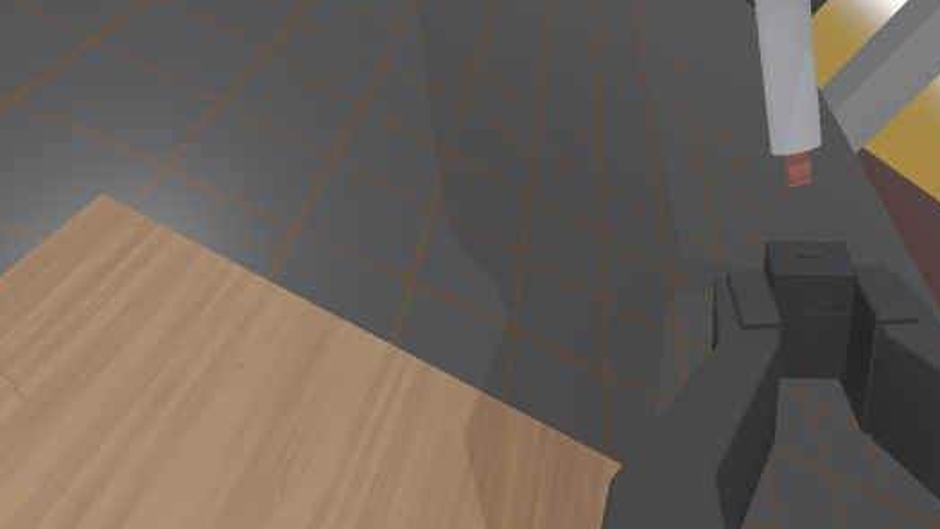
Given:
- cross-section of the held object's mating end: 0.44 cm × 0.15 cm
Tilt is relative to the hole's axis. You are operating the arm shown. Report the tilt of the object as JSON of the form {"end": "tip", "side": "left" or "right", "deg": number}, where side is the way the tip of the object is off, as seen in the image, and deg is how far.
{"end": "tip", "side": "right", "deg": 8}
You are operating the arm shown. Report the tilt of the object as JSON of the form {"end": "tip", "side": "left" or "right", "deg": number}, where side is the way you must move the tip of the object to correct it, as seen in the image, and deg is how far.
{"end": "tip", "side": "left", "deg": 8}
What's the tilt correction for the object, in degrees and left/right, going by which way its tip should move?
8° left
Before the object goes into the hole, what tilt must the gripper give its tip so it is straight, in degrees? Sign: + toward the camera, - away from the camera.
+3°
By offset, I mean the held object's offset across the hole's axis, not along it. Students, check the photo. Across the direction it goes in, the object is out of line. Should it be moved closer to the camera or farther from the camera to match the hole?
Closer
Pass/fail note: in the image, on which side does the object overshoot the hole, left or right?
Left
